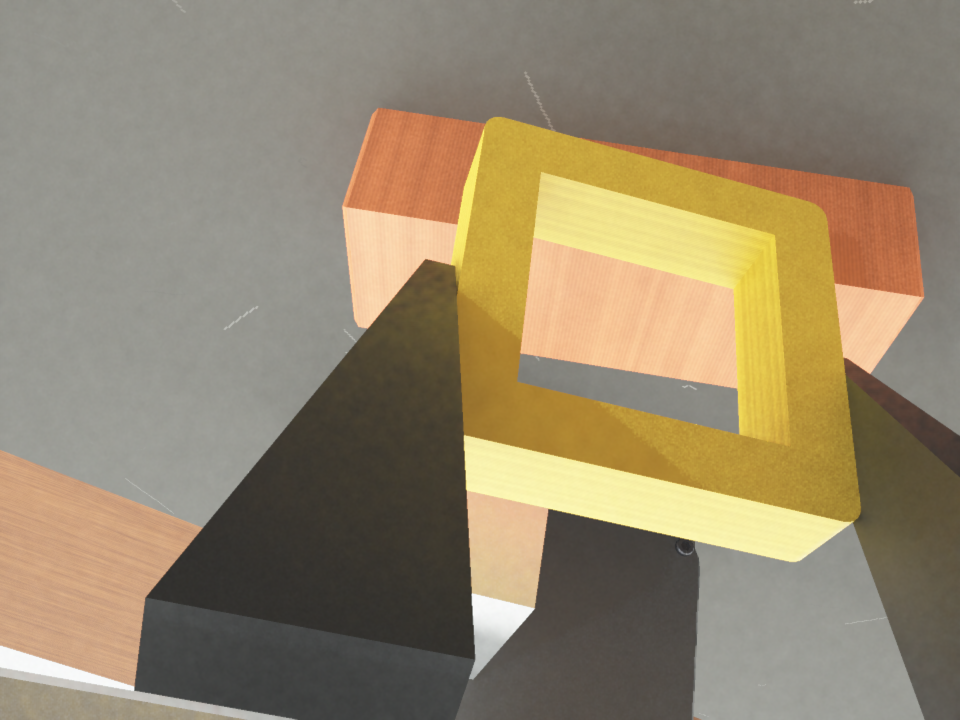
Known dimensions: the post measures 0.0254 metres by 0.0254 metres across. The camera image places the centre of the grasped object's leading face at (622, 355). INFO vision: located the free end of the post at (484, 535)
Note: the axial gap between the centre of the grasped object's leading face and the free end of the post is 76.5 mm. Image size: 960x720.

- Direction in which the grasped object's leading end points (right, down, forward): [-0.24, 0.53, 0.81]

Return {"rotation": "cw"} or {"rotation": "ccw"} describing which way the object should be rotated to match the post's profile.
{"rotation": "cw"}
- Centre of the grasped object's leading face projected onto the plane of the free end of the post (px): (499, 545)

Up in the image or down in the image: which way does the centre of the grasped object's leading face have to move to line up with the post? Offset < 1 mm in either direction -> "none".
Up

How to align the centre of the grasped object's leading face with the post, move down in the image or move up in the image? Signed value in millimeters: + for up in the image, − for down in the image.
1.7

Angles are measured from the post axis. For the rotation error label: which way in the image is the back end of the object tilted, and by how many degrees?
Right, 2°

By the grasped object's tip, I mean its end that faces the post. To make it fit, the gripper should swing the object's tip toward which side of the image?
Right

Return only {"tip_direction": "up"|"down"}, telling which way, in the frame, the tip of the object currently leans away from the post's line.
{"tip_direction": "down"}

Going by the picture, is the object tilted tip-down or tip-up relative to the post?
tip-down
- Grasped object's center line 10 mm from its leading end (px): (649, 315)
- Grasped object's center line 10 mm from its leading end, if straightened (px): (647, 316)
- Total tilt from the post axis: 2°
